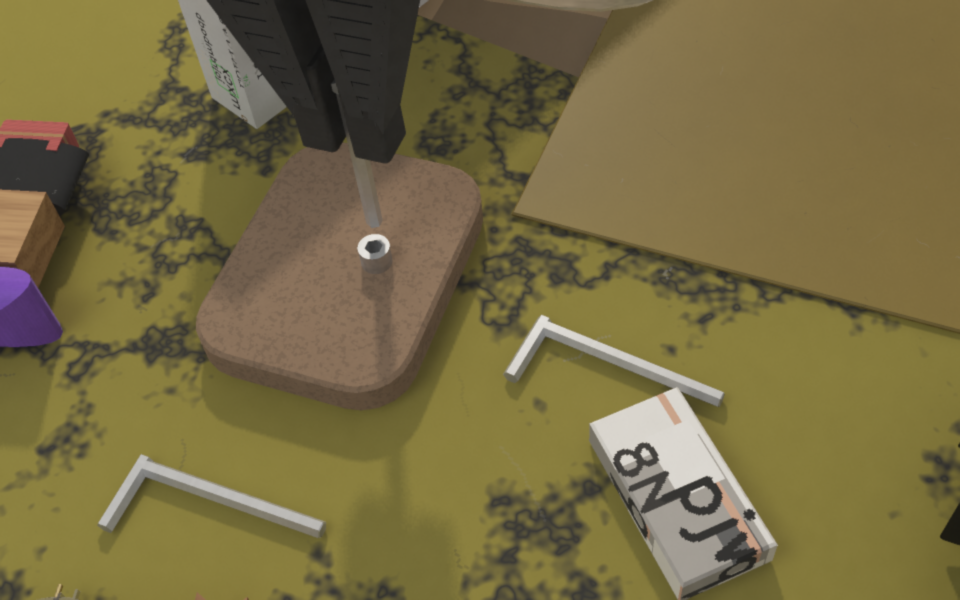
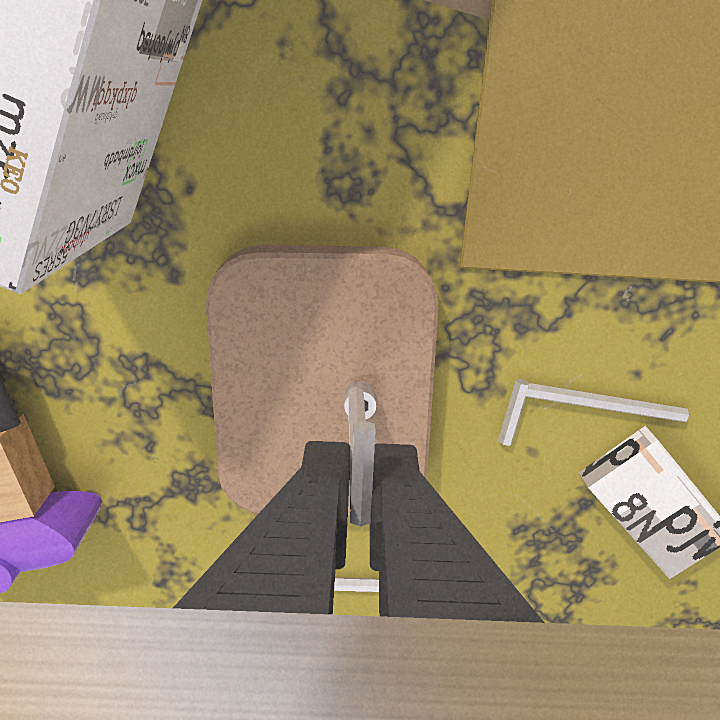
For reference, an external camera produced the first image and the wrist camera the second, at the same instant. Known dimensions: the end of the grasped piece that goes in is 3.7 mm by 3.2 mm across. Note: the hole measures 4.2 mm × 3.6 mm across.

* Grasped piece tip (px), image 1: x=374, y=222
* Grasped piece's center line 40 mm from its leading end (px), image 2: x=360, y=499
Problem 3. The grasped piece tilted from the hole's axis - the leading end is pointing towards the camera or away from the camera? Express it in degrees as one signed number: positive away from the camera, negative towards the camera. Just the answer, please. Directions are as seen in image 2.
-0.4
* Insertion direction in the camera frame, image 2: [-0.02, -0.38, 0.92]
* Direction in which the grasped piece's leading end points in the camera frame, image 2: [-0.02, -0.39, 0.92]
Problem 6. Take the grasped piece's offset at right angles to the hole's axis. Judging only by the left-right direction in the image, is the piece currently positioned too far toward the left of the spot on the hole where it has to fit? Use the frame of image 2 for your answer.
Yes
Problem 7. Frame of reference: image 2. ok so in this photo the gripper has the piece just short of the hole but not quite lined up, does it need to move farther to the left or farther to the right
farther to the right
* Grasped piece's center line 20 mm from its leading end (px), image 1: x=361, y=162
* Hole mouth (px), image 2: x=360, y=406
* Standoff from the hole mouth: 3 mm
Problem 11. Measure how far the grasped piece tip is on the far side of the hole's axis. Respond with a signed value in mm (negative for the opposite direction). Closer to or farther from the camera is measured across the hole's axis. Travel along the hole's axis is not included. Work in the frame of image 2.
-5
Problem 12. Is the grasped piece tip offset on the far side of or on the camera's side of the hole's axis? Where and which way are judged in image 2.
Camera's side
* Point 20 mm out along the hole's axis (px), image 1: x=360, y=187
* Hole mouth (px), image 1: x=373, y=246
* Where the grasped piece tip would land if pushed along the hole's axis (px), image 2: x=355, y=388
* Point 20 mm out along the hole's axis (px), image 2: x=362, y=451
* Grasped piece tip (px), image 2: x=355, y=393
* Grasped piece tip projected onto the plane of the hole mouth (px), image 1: x=376, y=230
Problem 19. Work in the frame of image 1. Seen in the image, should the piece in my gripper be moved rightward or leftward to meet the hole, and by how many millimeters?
Leftward, 1 mm
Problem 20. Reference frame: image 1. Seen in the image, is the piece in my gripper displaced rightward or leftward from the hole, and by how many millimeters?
Rightward, 1 mm
